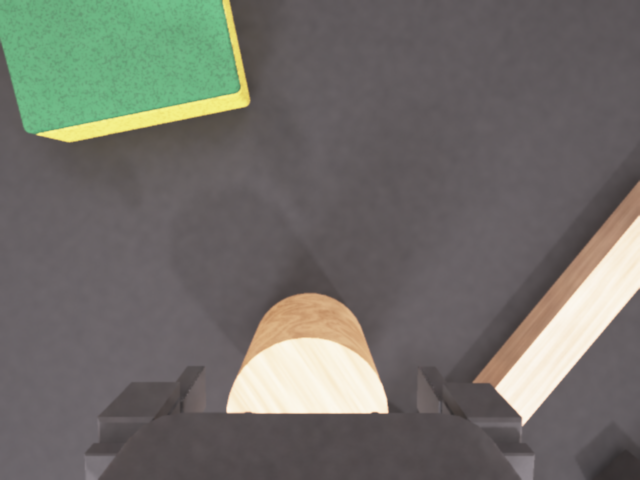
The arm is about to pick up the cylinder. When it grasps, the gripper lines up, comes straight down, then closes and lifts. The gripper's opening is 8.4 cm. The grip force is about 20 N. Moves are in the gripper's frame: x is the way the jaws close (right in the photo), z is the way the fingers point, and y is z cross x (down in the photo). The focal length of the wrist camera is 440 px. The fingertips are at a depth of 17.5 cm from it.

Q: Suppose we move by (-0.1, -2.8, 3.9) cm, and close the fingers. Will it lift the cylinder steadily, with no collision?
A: No
